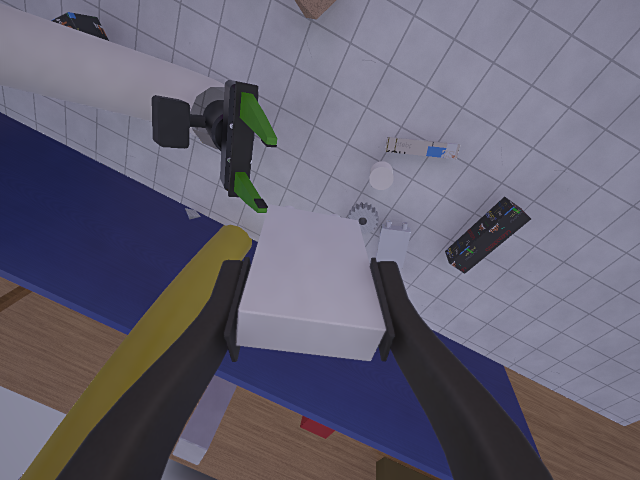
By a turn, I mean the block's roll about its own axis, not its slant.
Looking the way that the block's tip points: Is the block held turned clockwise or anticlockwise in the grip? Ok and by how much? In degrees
Clockwise, 10.6°
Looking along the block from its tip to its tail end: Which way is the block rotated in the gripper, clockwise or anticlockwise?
Anticlockwise
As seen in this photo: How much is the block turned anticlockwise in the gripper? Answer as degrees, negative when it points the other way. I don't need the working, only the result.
-10.6
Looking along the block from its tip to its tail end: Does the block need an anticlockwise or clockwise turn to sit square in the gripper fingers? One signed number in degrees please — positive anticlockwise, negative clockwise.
-10.6
